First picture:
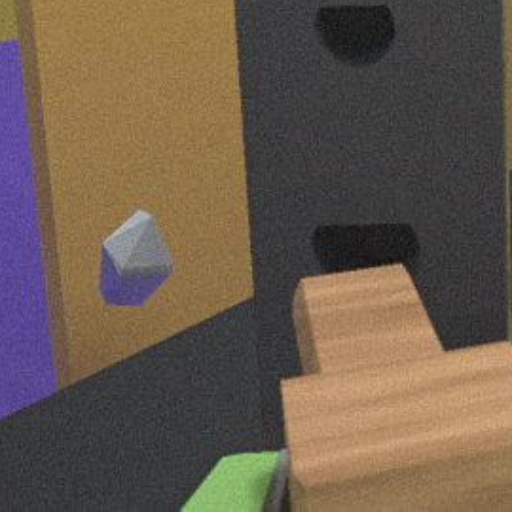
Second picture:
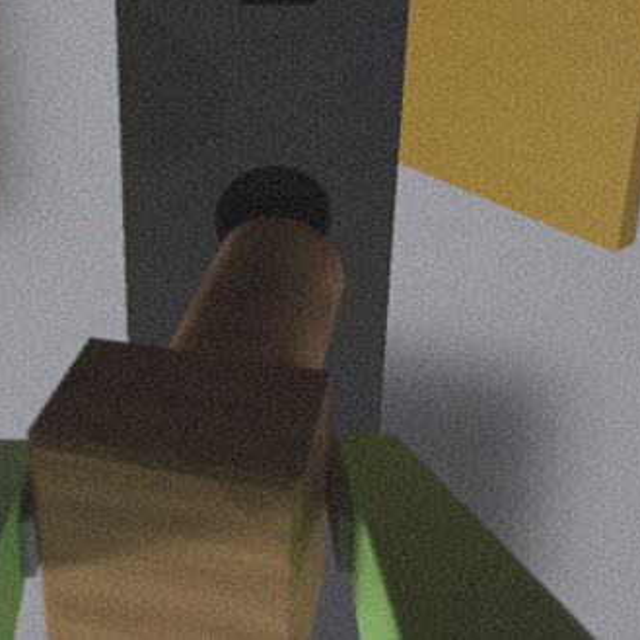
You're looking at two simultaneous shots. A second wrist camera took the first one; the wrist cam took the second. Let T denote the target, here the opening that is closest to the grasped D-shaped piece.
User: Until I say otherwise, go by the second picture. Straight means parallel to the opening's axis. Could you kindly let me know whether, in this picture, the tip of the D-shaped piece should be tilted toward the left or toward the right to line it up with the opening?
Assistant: The tip should be tilted toward the left.
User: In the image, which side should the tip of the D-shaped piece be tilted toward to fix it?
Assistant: Left
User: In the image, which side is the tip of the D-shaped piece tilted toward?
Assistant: Right
